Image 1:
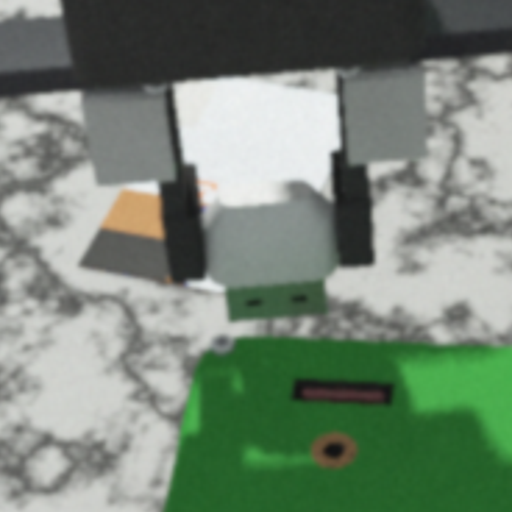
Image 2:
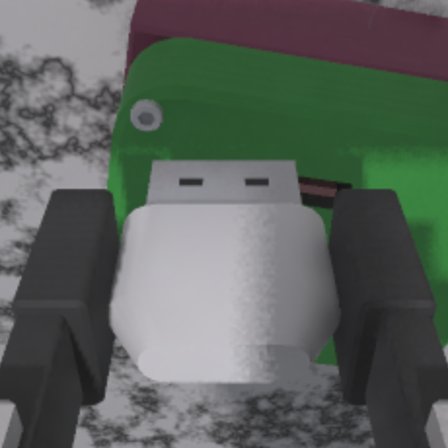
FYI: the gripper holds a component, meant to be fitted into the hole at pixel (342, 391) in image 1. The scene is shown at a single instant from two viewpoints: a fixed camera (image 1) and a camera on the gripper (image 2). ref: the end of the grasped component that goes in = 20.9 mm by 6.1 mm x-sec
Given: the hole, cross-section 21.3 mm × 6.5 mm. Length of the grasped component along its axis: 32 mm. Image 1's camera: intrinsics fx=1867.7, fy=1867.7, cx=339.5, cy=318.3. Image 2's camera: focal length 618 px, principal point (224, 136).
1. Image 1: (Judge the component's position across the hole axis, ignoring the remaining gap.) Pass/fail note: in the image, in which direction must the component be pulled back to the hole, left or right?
Right

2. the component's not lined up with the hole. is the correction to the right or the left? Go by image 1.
to the right

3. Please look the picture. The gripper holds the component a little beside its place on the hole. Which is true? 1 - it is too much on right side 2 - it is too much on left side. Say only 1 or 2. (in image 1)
2

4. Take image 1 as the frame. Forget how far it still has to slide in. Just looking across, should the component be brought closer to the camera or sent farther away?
closer

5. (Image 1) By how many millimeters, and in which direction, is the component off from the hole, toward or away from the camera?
13.2 mm away from the camera

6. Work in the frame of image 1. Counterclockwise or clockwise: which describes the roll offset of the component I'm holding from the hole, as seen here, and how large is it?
Counterclockwise, 11°.
